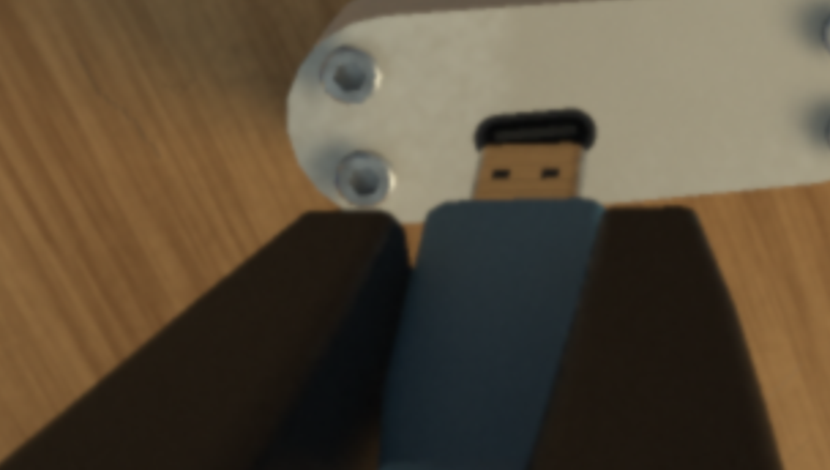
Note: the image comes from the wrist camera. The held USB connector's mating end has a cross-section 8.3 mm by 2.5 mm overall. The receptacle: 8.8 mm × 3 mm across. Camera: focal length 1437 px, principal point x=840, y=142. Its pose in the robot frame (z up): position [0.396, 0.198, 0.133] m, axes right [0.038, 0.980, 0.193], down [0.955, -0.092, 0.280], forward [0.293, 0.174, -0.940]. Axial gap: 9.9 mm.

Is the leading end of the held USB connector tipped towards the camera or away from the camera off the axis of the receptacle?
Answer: towards

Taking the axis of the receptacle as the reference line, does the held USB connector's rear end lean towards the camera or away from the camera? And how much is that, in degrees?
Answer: away, 28°

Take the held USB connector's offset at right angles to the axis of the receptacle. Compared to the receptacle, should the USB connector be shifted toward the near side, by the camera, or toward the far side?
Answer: Toward the far side, 1.4 mm.

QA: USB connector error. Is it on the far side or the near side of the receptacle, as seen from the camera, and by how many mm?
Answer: Near side, 1.4 mm

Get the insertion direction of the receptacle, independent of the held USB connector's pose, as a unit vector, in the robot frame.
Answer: [0.00, 0.00, -1.00]

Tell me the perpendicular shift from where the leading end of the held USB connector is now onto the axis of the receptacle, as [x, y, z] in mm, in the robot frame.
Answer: [1.4, 0.0, 0.0]

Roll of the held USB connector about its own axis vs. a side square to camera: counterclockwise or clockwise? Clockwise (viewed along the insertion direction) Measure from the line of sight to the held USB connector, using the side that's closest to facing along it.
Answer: counterclockwise

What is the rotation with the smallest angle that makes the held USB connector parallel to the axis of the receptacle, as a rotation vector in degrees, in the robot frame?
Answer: [-10, -27, 0]

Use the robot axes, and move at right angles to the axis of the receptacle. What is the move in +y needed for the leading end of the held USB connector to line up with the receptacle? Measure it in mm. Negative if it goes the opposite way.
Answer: 0.0

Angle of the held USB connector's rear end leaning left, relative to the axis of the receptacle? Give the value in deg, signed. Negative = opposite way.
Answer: +6
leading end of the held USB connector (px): x=533, y=154
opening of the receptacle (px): x=535, y=135
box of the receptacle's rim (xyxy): [481, 115, 588, 156]
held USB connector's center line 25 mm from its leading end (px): x=485, y=428
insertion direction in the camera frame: [-0.19, -0.28, 0.94]
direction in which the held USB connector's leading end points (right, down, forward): [-0.03, -0.70, 0.72]
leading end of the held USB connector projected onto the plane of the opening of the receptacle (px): x=534, y=119
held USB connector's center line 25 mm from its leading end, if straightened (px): x=530, y=274
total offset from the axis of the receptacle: 1.4 mm
